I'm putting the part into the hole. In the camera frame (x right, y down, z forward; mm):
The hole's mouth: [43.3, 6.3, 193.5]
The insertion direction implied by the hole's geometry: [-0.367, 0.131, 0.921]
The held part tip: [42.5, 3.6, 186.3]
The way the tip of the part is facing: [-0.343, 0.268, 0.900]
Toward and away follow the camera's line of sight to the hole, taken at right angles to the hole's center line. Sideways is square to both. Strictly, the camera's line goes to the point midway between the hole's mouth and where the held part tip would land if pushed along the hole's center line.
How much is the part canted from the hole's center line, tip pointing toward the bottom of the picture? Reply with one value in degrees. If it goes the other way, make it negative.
8

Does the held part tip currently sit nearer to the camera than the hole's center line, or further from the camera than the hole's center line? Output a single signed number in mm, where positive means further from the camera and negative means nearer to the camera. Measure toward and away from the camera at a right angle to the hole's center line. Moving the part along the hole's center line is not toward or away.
-3

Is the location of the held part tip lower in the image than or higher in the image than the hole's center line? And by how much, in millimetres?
2 mm higher
